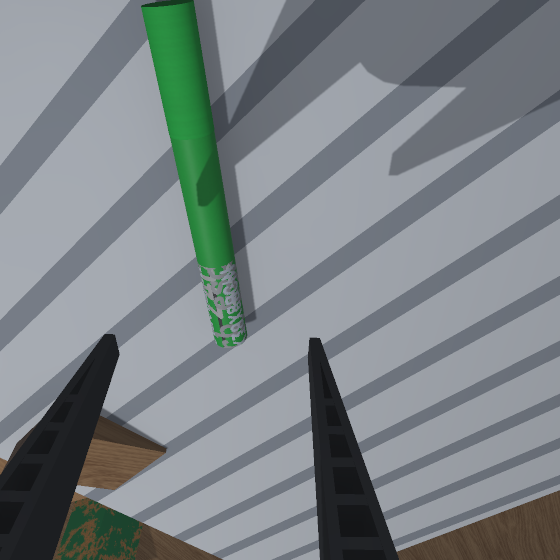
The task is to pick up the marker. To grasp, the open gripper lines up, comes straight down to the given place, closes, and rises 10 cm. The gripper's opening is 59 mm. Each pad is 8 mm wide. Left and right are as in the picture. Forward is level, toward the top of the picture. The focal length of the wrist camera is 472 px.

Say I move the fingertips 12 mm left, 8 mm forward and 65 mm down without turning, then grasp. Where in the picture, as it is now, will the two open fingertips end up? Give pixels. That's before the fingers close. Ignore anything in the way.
(125, 218) and (270, 221)

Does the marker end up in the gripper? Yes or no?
Yes

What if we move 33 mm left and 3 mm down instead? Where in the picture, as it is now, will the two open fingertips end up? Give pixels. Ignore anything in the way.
(13, 338) and (203, 341)

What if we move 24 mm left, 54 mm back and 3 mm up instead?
(79, 455) and (238, 457)
